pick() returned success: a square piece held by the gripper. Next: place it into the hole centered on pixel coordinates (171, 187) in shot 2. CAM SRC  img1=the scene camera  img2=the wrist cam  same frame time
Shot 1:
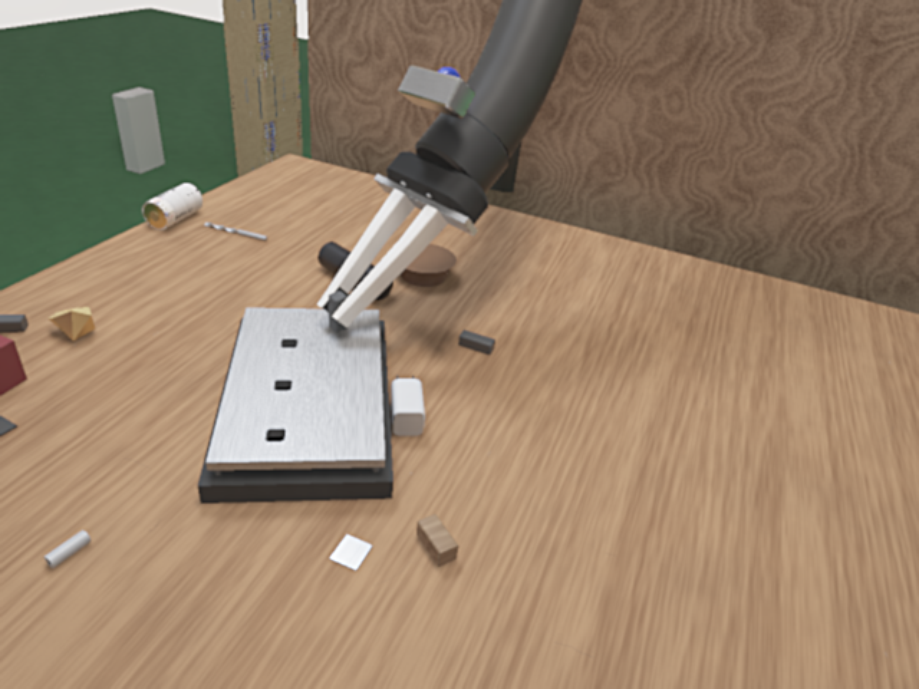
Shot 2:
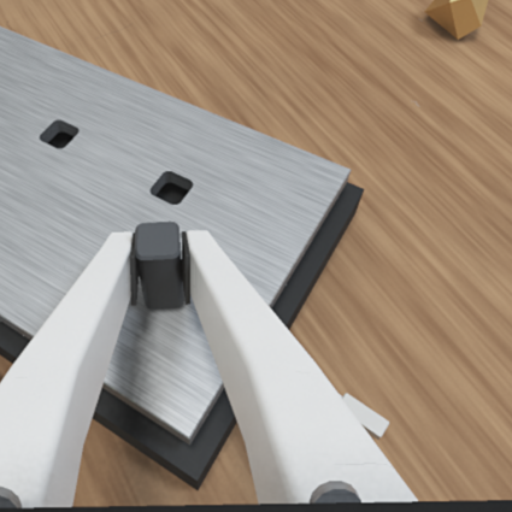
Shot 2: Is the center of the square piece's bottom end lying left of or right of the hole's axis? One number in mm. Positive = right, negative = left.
-6.1
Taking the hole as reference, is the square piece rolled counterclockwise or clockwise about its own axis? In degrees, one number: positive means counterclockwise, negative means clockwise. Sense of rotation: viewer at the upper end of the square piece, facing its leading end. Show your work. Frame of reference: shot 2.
Across its leading end, its midline runs from x=147, y=293 to x=181, y=291
Matched to the hole, that would run from x=150, y=284 to x=178, y=300
So it's rolled about 34° counterclockwise
Answer: +34
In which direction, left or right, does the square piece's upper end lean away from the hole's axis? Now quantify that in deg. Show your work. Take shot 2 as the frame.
Leading end at x=164, y=292
30 mm back along its center line: x=157, y=242
If it were straight, that would be at x=157, y=243
The difference has a component of 0.1 px left
At about 3.52 px/mm, that's 0.1 / 3.52 = 0.0 mm
Its upper end leans asin(0.0 / 30) = 0° that way
Answer: 0°
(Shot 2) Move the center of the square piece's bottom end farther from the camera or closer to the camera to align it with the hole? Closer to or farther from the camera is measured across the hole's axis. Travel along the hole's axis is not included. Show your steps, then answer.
Shot 2: leading end at x=164, y=292, hole at x=171, y=187
Shot 1: leading end at x=338, y=327, hole at x=289, y=343
Let g be the gap along the axis, d the offset away from shot 2's camera, and s the offset to the right in shot 2
s ≈ -6.1 mm
In shot 2 it looks -33.8 mm out along the axis: 0.61 g + 0.79 d + 0.02 s = -33.8
In shot 1 it looks 11.0 mm out along the axis: 0.82 g - 0.29 d + 0.49 s = 11.0
Solving: g = 1.6 mm, d = -43.8 mm
Answer: farther
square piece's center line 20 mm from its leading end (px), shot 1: x=337, y=307
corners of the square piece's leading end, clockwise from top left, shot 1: x=328, y=326, x=340, y=322, x=347, y=328, x=336, y=332
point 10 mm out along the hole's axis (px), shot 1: x=288, y=333
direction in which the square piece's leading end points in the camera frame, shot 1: [-0.09, 0.81, 0.58]
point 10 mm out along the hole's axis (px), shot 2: x=170, y=170
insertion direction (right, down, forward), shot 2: [0.07, 0.56, 0.82]
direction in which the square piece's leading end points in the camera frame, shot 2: [0.08, 0.57, 0.82]
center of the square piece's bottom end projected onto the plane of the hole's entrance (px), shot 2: x=164, y=294
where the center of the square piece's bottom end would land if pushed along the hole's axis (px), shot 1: x=338, y=328
